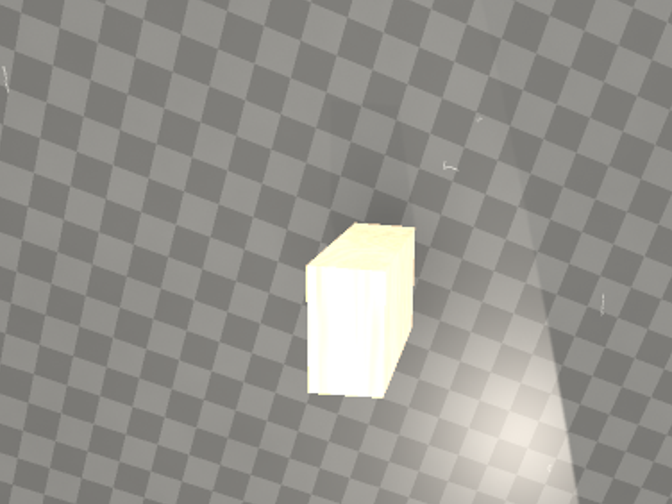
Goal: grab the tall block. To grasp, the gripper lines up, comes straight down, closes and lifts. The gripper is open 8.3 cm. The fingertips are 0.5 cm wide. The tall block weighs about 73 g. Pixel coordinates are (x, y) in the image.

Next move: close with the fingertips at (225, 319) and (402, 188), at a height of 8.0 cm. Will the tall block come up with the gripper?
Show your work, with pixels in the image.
Way in: clear.
The fingers overlap it by 1.6 cm from their tips.
They meet a corner or a slope.
That's too steep for friction to hold.
Answer: No
